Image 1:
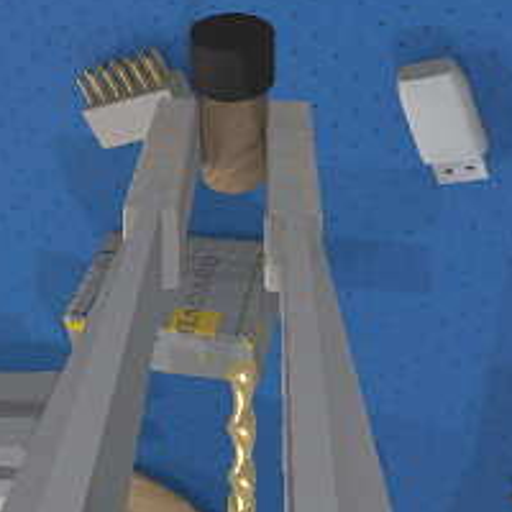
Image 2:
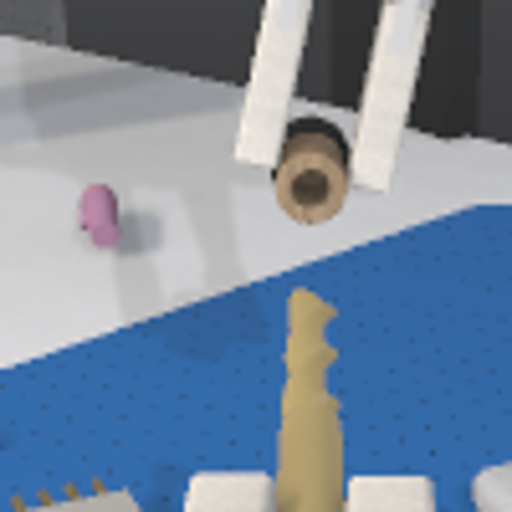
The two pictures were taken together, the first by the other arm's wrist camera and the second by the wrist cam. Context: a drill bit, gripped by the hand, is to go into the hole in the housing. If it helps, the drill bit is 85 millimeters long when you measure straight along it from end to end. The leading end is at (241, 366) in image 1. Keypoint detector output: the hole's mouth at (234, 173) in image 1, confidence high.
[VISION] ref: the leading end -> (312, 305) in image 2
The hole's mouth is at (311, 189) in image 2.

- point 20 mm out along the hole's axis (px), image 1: (235, 250)
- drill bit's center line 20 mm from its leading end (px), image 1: (241, 426)
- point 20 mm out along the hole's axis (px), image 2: (311, 215)
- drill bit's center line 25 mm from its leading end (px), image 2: (311, 363)
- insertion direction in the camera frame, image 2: [-0.04, -0.20, 0.98]
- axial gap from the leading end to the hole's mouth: 58.8 mm
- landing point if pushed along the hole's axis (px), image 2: (310, 212)
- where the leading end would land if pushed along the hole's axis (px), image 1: (238, 160)
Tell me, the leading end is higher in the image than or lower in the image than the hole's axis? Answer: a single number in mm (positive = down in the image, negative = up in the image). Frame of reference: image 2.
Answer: 4.3
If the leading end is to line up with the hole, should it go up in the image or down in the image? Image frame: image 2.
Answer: up
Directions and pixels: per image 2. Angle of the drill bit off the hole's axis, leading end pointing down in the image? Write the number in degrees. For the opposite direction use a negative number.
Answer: -1
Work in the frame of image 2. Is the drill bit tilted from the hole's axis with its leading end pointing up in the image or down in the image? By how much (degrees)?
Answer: up, 1 degree
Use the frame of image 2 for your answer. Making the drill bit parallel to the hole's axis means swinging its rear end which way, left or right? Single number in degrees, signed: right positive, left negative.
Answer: 1
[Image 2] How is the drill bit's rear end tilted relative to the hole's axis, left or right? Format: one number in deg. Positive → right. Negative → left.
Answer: -1
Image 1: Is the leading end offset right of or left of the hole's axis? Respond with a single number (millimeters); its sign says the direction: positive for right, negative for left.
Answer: 1.0
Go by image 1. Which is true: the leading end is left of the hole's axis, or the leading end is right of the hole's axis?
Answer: right
